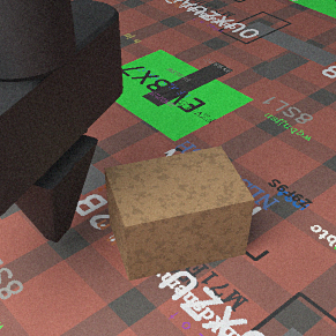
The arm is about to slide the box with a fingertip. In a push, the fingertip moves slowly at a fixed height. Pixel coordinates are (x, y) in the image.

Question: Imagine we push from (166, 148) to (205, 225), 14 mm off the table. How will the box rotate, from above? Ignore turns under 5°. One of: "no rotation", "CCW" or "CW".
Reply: CW
